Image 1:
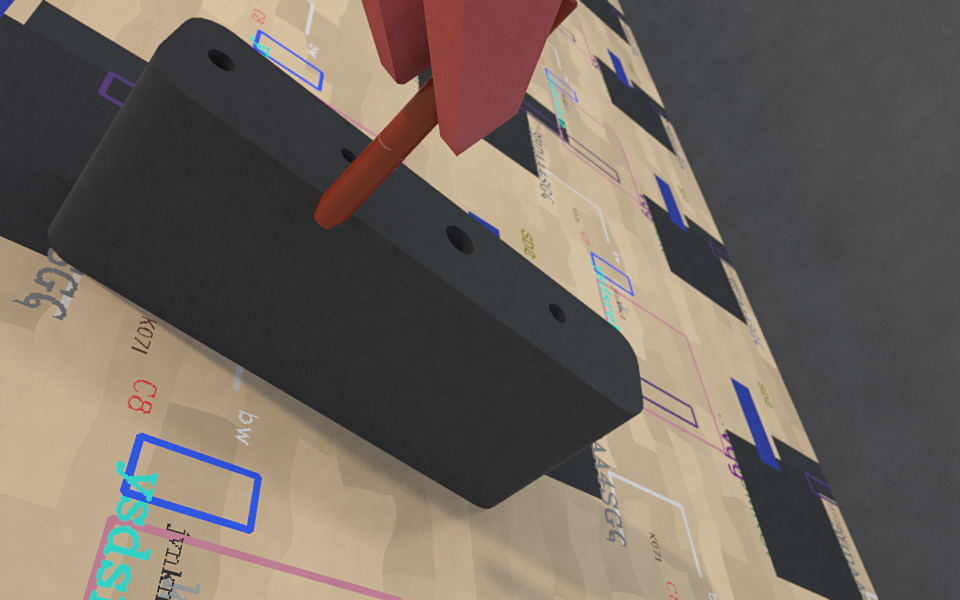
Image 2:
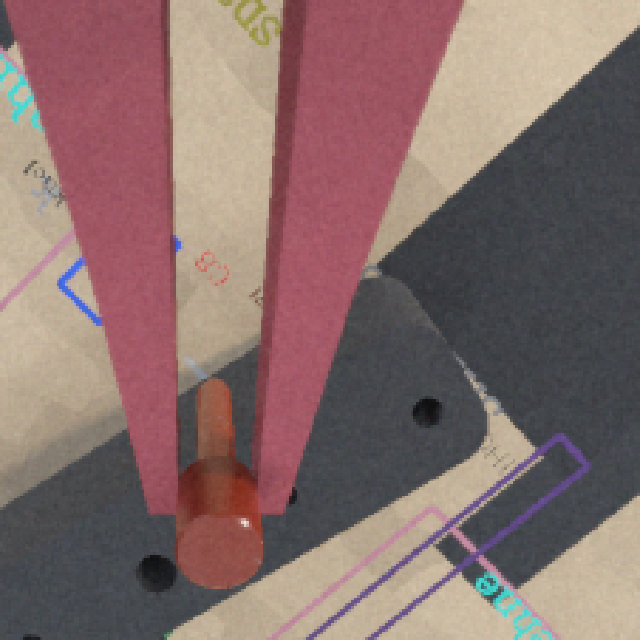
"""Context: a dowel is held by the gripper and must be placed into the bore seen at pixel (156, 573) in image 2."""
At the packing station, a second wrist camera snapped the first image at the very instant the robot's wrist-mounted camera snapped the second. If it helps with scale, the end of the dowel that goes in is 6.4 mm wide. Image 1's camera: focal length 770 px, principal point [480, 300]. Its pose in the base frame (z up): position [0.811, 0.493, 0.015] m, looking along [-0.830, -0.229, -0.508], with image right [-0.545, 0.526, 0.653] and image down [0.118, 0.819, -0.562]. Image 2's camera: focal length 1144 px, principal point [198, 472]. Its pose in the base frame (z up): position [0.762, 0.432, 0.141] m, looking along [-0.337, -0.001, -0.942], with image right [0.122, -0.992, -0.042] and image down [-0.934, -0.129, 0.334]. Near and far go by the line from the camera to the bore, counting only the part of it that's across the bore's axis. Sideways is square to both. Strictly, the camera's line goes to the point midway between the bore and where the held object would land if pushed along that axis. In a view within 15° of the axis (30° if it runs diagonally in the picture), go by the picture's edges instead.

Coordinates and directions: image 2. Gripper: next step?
Swing the dowel's back end 4° left and 8° towards the camera, pivoting on its tip. Move the dowel 5.5 mm left and 40.7 mm away from the camera. Then push it straight in.
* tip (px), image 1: [322, 221]
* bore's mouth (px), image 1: [460, 239]
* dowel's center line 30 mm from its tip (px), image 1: [427, 108]
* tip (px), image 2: [213, 387]
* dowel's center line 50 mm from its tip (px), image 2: [217, 518]
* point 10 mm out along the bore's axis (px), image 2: [152, 595]
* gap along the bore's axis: 0.4 mm
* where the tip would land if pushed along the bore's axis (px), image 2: [213, 387]
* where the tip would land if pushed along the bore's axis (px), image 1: [321, 222]
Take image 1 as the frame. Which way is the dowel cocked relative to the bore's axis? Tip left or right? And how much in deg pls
0°
